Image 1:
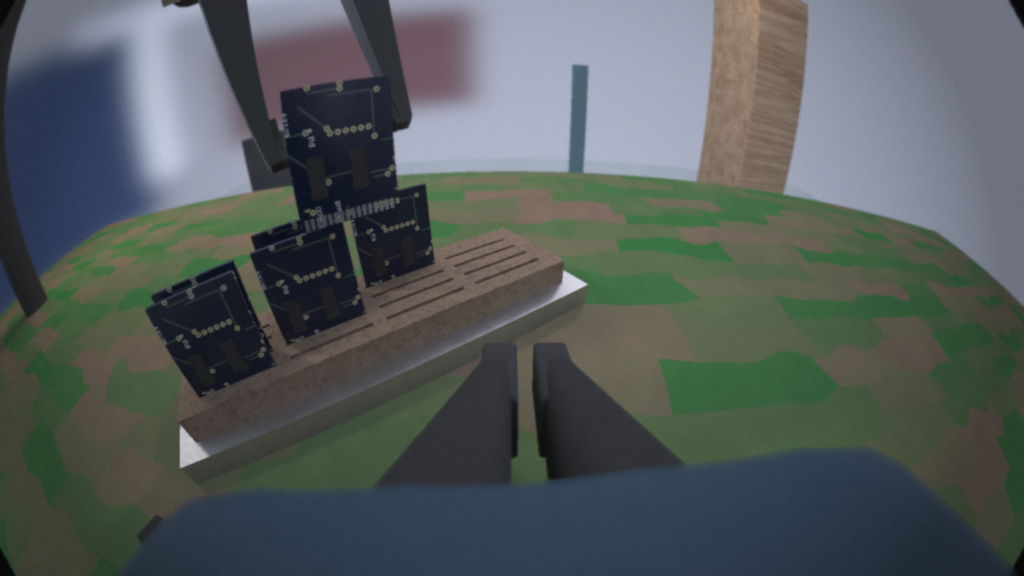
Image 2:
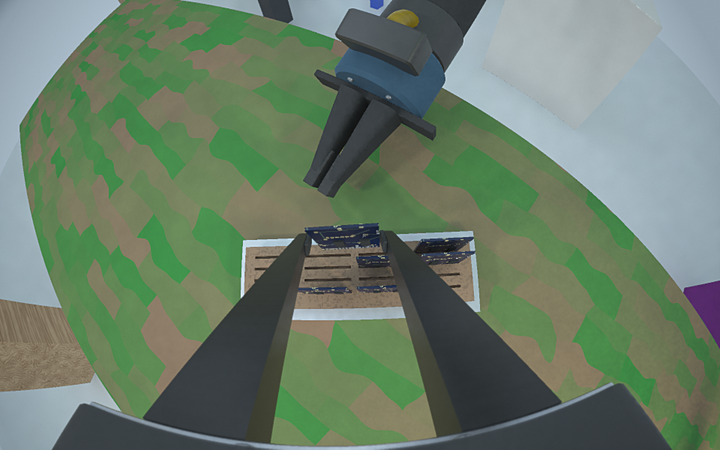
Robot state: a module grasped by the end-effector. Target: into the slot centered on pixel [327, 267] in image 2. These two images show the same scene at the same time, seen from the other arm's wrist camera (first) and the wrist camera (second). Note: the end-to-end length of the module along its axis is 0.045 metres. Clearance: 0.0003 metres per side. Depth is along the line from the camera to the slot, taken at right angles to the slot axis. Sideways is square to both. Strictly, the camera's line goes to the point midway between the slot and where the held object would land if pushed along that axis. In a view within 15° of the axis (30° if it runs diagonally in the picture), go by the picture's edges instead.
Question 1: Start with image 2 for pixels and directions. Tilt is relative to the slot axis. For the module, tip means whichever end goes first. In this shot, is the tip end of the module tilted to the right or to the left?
It's tilted to the right.
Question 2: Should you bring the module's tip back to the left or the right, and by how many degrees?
The left, 2°
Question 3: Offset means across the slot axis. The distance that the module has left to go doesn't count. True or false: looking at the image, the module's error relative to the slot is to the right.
True
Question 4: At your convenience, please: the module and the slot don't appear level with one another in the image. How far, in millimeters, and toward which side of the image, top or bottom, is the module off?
Toward the top, 7 mm
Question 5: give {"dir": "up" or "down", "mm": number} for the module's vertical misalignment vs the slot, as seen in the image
{"dir": "up", "mm": 7}
